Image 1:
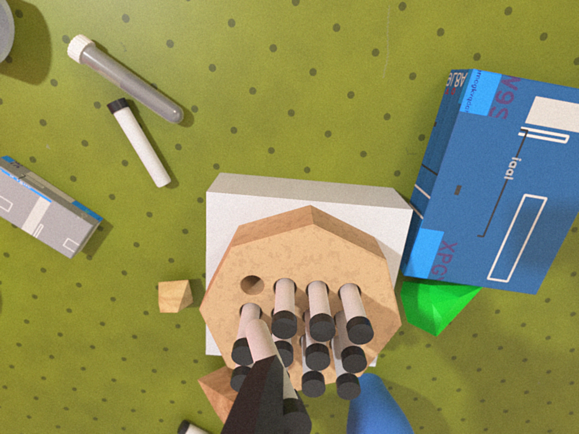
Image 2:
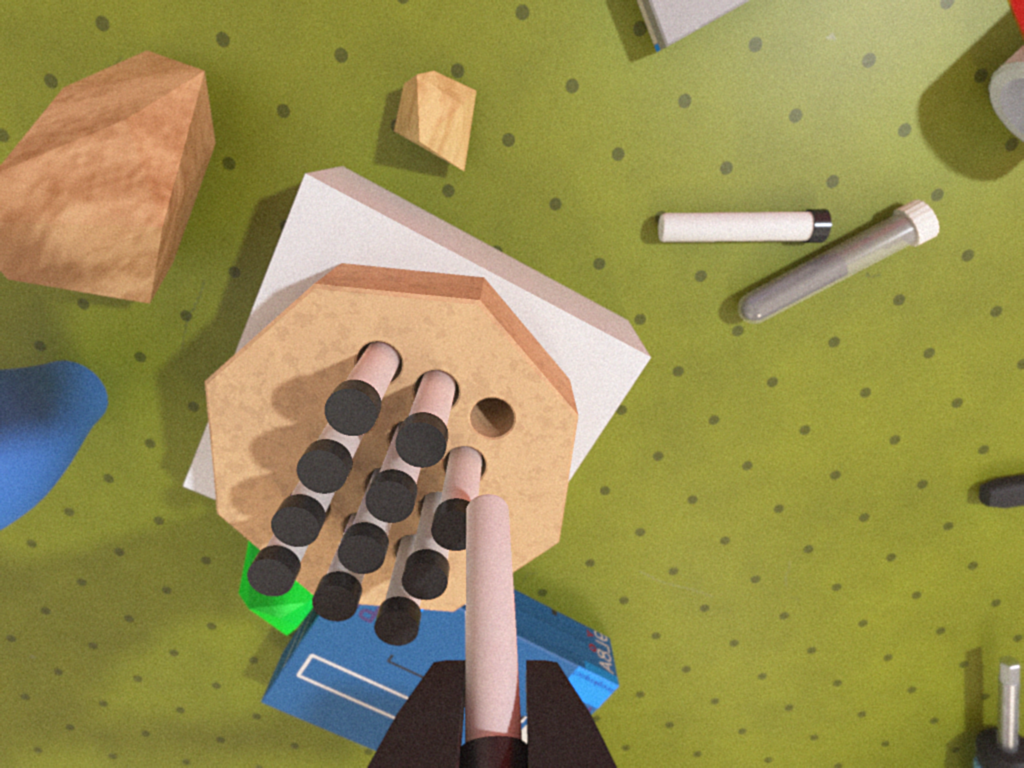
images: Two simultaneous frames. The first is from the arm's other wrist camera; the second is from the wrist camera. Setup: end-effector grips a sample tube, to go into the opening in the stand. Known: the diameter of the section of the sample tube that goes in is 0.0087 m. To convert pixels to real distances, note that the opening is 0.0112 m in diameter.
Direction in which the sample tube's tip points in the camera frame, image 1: [-0.27, -0.20, 0.94]
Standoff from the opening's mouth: 32 mm
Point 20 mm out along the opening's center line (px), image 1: [247, 312]
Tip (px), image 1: [255, 328]
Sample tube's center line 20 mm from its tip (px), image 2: [489, 593]
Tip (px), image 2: [487, 506]
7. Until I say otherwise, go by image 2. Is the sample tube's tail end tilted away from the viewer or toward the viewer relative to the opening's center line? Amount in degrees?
18° away
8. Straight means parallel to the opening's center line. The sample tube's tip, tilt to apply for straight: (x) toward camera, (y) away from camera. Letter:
y
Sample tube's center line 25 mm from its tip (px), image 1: [269, 367]
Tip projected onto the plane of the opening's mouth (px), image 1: [261, 282]
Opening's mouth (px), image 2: [492, 418]
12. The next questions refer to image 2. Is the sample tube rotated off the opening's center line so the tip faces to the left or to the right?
Left
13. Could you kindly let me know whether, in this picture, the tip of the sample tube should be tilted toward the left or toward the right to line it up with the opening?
The tip should be tilted toward the right.
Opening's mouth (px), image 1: [252, 286]
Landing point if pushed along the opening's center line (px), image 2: [492, 436]
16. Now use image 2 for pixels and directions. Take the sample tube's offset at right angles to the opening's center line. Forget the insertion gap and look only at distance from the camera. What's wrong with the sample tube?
Too far from the camera.
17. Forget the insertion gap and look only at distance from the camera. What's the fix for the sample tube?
Move it toward the camera.
